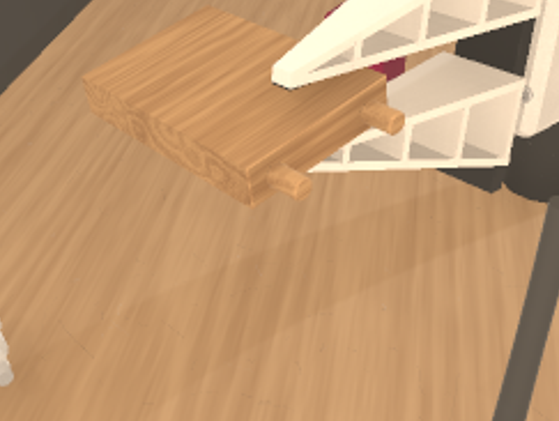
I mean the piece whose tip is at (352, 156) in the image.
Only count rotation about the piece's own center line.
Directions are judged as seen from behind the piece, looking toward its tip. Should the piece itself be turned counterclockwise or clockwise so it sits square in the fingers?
counterclockwise
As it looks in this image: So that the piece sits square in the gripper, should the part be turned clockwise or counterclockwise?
clockwise
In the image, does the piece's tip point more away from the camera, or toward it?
toward
